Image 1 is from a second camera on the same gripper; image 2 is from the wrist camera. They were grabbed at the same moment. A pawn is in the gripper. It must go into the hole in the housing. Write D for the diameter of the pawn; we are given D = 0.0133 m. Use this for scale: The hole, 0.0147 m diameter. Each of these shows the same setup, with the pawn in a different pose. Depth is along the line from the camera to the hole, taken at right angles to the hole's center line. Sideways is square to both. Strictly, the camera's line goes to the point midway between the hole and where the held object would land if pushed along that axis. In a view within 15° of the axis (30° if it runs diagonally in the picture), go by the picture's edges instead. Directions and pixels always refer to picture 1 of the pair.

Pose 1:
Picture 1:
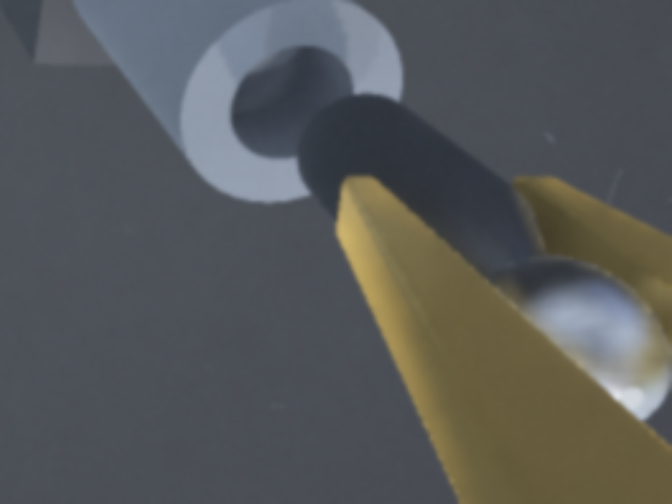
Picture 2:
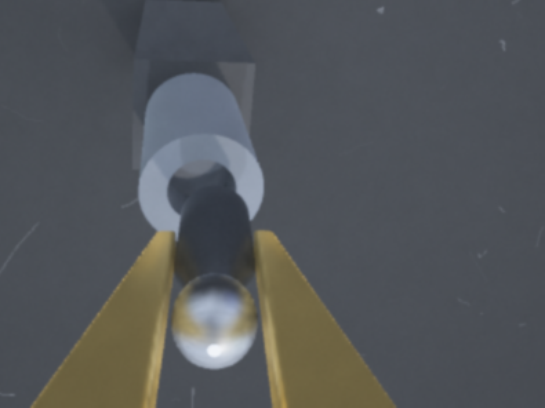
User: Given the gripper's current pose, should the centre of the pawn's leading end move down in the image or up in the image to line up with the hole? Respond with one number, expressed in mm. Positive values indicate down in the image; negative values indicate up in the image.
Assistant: 1

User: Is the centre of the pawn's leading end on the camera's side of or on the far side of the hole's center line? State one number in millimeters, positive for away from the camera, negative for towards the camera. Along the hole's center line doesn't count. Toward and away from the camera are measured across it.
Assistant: 1

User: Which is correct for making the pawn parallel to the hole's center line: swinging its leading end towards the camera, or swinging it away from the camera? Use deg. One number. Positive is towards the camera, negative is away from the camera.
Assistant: 8
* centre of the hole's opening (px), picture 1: x=292, y=103

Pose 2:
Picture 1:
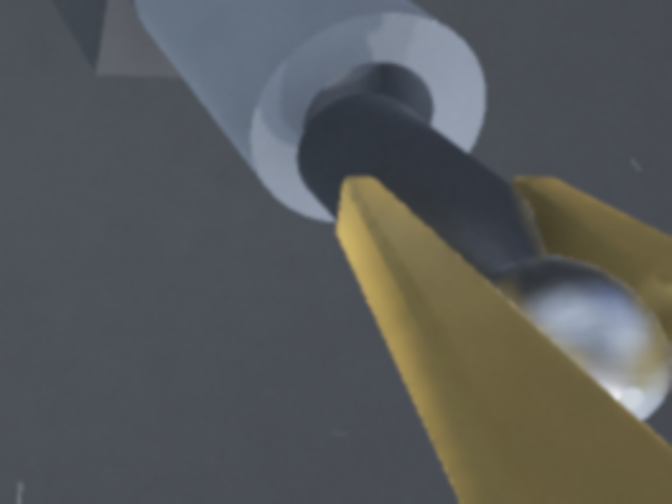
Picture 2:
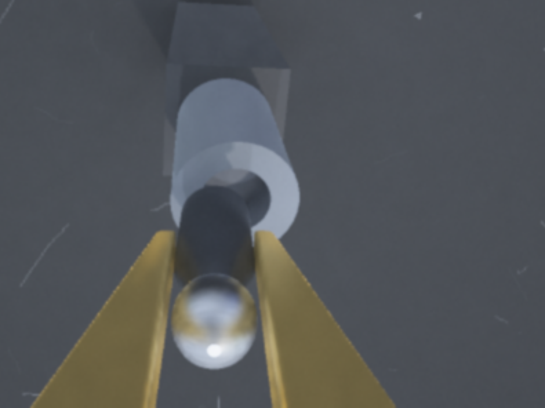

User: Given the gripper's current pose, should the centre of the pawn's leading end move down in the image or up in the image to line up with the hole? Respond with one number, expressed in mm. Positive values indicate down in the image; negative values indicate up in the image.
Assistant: -3

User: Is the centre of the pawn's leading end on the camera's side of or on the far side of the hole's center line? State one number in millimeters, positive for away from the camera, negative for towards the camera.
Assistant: -3

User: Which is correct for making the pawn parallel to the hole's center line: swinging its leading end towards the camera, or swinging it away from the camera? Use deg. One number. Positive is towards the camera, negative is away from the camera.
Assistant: 5
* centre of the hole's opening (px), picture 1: x=368, y=121

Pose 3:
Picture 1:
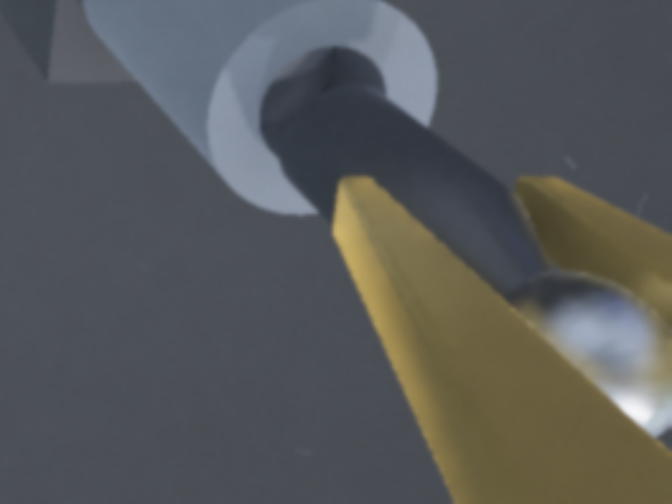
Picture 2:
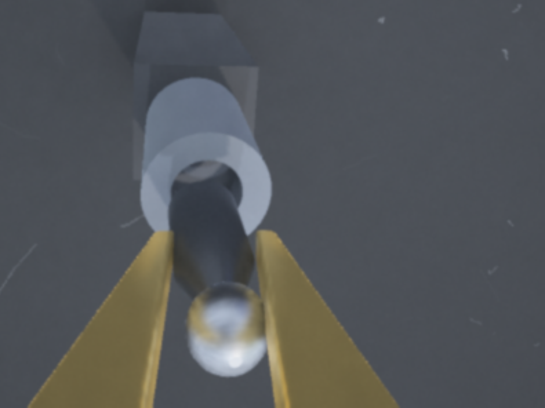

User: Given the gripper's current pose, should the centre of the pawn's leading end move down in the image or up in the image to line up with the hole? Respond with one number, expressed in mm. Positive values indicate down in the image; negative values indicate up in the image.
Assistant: -2

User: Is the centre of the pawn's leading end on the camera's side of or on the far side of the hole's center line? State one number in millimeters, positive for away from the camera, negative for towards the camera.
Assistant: 0

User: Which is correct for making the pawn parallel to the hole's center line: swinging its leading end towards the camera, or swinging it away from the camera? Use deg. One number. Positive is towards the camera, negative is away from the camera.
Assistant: -4
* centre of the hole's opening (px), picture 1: x=323, y=108
